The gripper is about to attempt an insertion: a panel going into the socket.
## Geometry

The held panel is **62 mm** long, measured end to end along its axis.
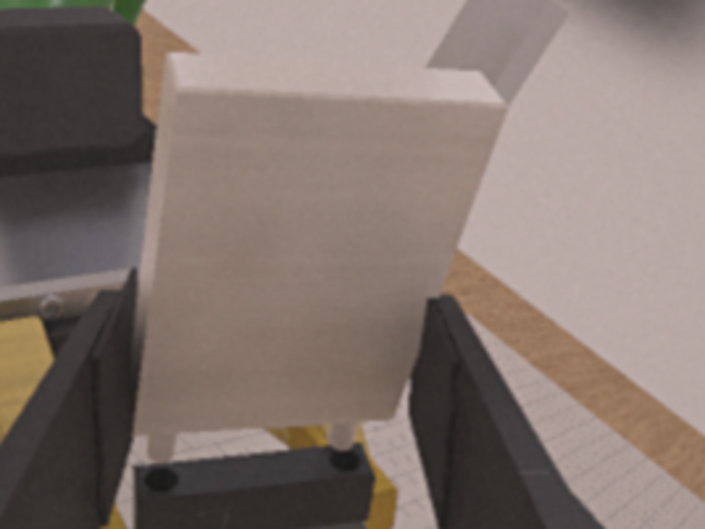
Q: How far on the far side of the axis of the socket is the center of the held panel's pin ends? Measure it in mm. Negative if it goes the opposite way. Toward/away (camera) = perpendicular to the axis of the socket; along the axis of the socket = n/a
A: 3.0
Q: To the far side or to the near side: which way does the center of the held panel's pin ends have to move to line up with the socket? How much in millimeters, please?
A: 3.0 mm to the near side
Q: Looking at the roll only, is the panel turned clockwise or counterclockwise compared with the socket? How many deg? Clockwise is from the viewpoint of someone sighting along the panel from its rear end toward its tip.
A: 1° counterclockwise
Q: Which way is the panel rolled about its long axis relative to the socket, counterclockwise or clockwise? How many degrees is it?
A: 1° counterclockwise
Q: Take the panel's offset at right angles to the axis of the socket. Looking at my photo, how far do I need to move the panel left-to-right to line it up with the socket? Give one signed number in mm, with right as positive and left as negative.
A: +0.7 mm
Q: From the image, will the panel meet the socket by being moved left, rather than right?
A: No
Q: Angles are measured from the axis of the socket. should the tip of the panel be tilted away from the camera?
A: no
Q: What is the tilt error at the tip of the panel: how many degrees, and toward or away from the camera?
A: 5° away from the camera
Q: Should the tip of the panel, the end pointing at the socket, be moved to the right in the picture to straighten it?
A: Yes
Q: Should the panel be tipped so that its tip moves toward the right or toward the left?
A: Its tip should move toward the right.
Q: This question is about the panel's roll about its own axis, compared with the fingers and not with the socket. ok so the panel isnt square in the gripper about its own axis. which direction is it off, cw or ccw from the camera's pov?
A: ccw
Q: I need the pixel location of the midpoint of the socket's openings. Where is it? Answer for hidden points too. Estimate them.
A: (255, 469)
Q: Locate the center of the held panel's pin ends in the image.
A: (252, 448)
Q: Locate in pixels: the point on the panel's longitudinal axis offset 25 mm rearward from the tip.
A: (282, 325)
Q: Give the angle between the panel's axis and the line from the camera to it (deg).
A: 41
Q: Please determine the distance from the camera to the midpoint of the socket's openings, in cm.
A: 14.3 cm
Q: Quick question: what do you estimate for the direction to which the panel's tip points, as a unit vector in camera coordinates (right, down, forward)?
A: [-0.19, 0.78, 0.60]
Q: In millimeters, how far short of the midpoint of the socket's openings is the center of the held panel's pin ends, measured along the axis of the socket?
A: 1.4 mm
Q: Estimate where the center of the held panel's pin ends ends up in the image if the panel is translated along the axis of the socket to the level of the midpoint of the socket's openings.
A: (251, 454)
